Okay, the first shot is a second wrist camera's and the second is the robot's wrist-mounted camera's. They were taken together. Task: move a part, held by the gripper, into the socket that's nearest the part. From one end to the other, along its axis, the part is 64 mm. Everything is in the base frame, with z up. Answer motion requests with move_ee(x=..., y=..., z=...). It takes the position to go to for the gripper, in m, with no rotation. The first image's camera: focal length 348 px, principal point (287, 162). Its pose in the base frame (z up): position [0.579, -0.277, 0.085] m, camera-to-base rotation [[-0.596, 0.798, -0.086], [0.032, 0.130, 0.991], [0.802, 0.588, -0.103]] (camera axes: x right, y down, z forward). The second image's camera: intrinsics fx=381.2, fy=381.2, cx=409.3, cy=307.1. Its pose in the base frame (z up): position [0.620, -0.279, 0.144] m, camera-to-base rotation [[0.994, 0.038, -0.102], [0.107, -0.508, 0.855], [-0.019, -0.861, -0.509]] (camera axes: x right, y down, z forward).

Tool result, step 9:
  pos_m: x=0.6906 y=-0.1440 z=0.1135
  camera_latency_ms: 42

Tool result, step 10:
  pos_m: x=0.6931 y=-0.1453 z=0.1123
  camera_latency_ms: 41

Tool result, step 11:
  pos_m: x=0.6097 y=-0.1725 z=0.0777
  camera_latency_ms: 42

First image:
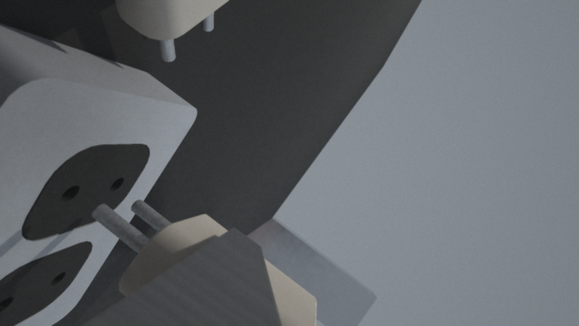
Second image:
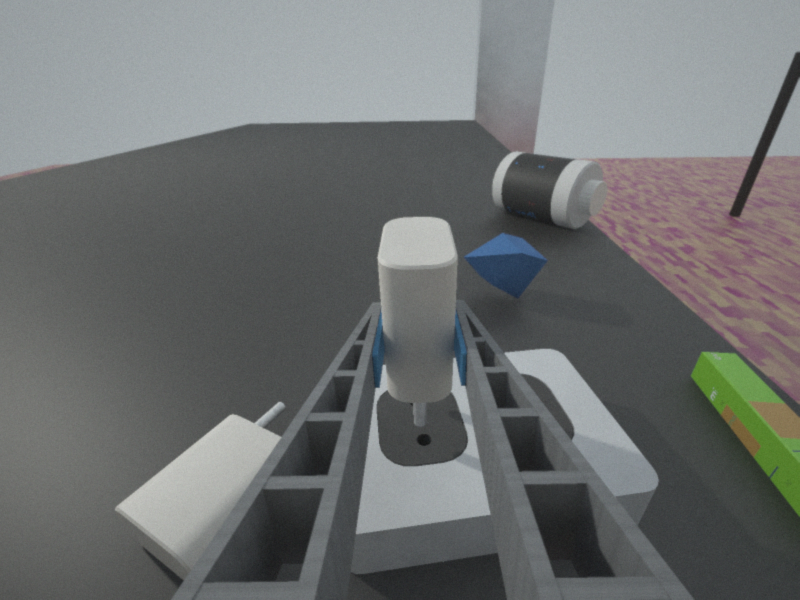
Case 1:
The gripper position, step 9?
x=0.6906 y=-0.1440 z=0.1135

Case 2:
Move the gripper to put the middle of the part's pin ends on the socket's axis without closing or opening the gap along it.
move_ee(x=0.6097, y=-0.1725, z=0.0777)

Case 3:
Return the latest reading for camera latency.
42 ms

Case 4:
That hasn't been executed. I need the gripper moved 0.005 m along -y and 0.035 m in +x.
move_ee(x=0.6447, y=-0.1775, z=0.0777)
